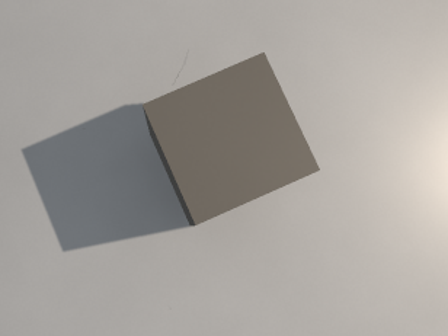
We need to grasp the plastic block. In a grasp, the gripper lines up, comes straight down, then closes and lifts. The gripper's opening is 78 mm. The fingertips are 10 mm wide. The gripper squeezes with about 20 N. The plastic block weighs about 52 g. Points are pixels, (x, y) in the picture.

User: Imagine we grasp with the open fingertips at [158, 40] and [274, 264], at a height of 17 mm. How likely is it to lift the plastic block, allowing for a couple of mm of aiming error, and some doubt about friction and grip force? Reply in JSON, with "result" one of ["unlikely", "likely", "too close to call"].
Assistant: {"result": "likely"}
